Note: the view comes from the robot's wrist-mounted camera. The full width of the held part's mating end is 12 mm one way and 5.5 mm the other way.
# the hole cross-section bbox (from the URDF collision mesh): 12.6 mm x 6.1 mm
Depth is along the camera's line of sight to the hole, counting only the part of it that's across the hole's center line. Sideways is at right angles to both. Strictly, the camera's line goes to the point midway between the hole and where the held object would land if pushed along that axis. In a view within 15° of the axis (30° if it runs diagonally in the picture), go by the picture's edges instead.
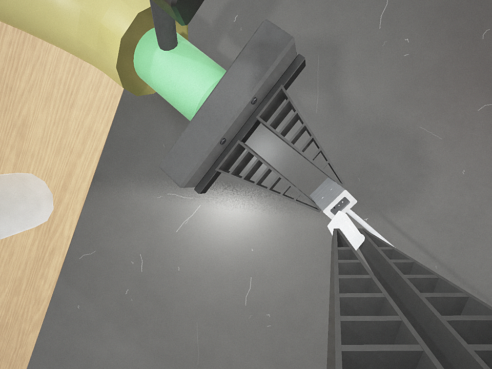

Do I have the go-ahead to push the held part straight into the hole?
Not yet. Tilt the held part's tail end 6 degrees up in the image and 2 degrees away from the camera, pivoting on its tip. Turn it 16 degrees clockwise, as seen from its tail end. Shift the held part 7.2 mm up in the image and 3.3 mm away from the camera. Then slide it straight in.
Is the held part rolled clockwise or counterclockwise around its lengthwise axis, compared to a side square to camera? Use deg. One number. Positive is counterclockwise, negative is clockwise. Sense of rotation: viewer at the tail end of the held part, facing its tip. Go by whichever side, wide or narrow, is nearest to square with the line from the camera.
29
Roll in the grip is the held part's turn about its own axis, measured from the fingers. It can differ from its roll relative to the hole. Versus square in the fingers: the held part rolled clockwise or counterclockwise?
Clockwise
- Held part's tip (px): x=336, y=220
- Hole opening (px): x=340, y=206
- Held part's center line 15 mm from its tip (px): x=346, y=235
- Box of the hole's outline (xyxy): [329, 196, 350, 216]
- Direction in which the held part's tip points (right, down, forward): [0.00, -0.40, 0.92]
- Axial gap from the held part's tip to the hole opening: 11.5 mm
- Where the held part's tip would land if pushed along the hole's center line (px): x=328, y=211
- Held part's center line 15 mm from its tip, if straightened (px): x=349, y=233
